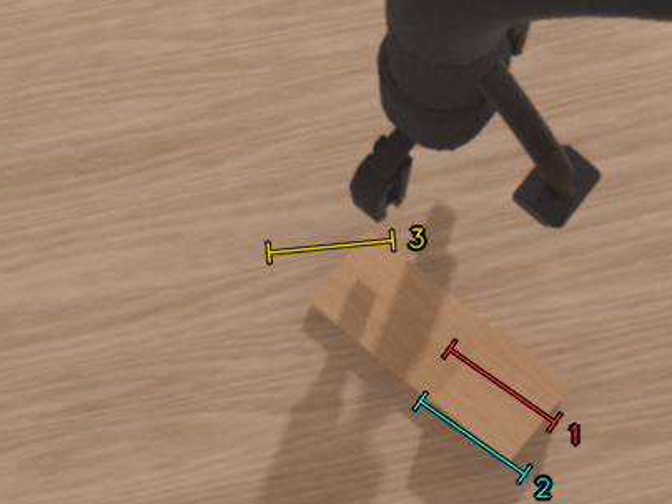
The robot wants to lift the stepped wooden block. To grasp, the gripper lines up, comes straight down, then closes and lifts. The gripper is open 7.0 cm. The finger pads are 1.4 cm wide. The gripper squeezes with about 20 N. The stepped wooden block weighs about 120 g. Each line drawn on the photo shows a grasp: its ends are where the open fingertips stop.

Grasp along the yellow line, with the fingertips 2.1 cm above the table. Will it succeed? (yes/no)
no
